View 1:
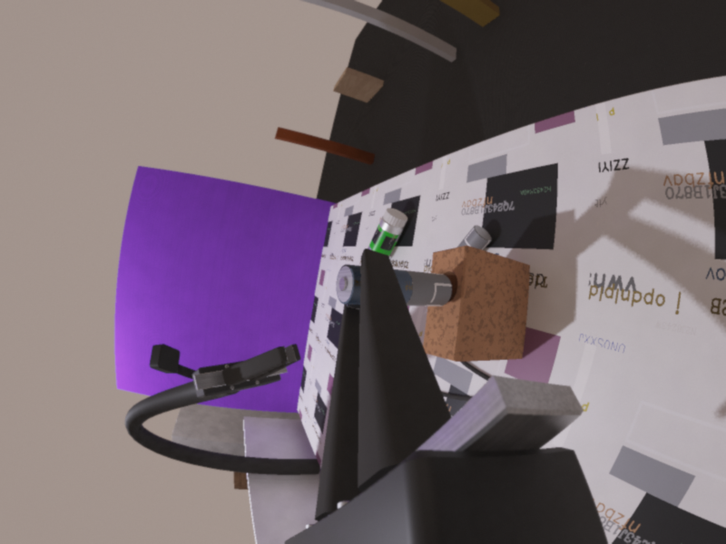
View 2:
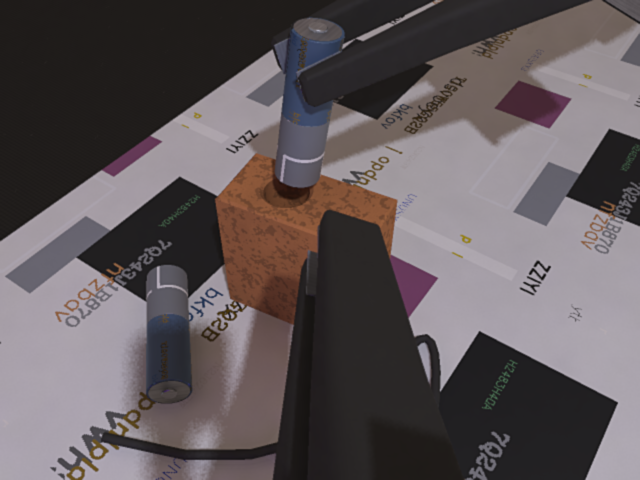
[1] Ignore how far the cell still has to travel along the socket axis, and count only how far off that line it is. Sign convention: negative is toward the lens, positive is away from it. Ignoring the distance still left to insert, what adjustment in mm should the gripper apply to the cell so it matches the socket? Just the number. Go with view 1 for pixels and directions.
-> 5
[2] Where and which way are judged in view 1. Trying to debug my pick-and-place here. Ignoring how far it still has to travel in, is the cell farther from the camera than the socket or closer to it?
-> Closer
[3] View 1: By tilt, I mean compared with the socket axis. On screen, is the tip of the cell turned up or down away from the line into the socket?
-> up
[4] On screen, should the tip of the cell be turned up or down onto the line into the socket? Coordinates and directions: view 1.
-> down
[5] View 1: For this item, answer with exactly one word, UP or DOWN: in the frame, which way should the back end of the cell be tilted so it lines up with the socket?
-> UP
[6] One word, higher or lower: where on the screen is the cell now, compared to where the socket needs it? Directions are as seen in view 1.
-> lower
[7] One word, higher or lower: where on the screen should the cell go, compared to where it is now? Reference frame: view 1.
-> higher
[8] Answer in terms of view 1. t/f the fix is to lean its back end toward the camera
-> false
